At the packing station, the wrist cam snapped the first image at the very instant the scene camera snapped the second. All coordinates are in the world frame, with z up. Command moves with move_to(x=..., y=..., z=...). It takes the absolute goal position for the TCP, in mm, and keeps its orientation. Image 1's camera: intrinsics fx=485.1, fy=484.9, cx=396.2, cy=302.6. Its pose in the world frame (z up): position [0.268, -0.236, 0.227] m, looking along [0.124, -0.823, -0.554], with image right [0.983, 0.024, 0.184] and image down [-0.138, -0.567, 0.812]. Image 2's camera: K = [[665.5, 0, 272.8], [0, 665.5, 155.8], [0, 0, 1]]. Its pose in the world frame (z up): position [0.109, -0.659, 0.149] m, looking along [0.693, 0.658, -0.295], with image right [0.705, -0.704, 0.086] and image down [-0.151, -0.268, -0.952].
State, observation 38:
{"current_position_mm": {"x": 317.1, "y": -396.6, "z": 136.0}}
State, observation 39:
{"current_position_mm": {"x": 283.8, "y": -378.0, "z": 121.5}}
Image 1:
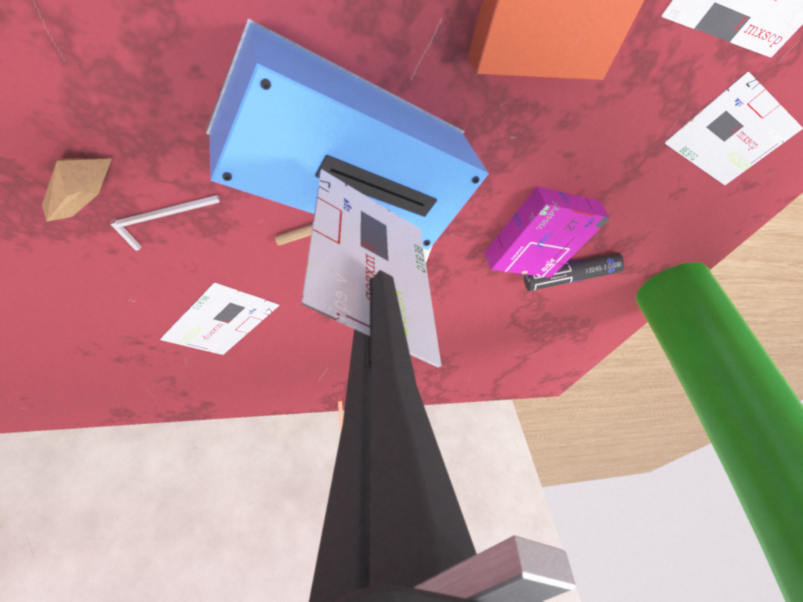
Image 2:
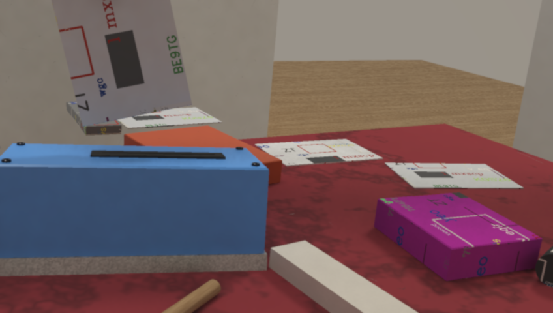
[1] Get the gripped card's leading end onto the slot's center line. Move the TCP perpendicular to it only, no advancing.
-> move_to(x=291.3, y=-385.9, z=121.8)
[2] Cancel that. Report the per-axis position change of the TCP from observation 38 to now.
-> {"x": -33.3, "y": 18.6, "z": -14.5}
